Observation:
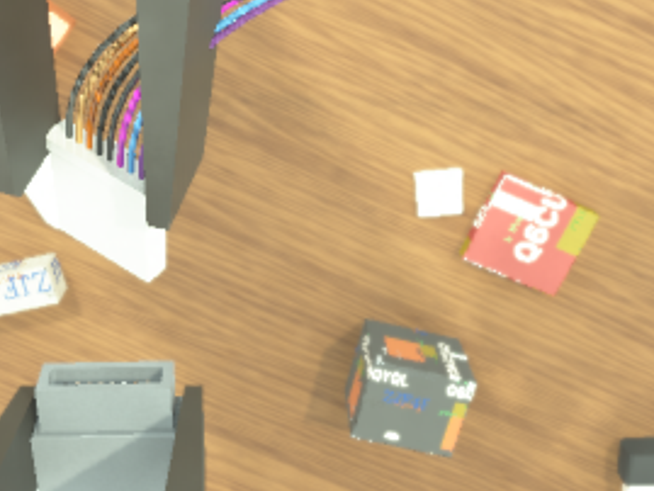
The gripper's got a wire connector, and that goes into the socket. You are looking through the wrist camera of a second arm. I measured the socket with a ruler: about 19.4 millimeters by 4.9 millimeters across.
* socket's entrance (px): (105, 375)
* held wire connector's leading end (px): (111, 247)
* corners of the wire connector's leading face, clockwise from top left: (58, 228), (77, 213), (166, 267), (148, 283)
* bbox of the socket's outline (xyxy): [46, 366, 163, 385]
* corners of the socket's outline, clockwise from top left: (51, 368), (163, 366), (161, 382), (46, 385)
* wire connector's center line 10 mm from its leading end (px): (108, 202)
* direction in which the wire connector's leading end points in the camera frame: [-0.09, 0.68, 0.72]
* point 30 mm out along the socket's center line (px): (89, 218)
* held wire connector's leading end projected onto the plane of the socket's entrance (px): (123, 373)
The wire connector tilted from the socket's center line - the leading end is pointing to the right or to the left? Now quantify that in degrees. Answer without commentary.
0°
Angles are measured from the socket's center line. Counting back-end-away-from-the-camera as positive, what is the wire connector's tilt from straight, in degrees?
-18 degrees
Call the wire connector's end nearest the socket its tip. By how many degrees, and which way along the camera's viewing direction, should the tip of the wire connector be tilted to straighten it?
18° toward the camera
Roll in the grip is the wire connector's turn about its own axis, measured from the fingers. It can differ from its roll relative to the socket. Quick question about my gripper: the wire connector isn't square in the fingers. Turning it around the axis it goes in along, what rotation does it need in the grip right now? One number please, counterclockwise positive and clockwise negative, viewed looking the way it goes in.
22°
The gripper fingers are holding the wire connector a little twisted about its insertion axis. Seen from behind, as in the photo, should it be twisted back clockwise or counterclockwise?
Counterclockwise
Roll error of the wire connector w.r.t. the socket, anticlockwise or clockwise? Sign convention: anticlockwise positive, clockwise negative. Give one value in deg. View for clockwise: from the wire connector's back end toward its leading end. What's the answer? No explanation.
-37
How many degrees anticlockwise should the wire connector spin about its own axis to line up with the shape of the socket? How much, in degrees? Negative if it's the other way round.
37
